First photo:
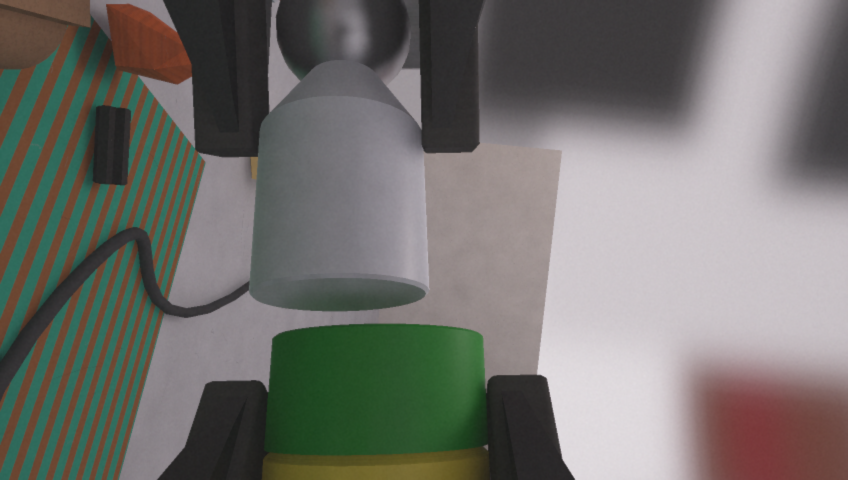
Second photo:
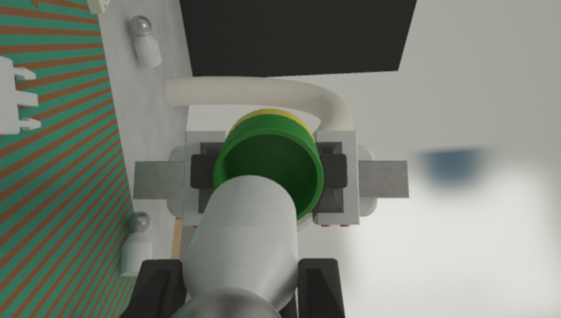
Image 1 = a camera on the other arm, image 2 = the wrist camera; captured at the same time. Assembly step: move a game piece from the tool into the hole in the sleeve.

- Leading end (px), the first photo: (341, 297)
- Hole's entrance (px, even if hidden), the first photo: (379, 338)
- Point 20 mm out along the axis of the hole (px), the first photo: (381, 217)
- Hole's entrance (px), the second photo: (268, 181)
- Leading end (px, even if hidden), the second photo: (251, 215)
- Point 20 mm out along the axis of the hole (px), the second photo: (266, 217)
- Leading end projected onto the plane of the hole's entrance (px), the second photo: (252, 206)
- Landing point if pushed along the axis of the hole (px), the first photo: (340, 331)
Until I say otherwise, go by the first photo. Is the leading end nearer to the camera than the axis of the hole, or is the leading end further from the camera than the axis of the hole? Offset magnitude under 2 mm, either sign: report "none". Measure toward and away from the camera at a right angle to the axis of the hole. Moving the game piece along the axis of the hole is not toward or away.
Nearer
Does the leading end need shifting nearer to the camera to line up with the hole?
No
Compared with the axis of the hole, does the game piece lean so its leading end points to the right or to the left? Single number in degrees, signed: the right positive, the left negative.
1
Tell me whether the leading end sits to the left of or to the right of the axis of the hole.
Left
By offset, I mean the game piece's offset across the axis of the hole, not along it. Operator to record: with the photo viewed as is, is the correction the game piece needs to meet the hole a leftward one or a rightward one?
Rightward
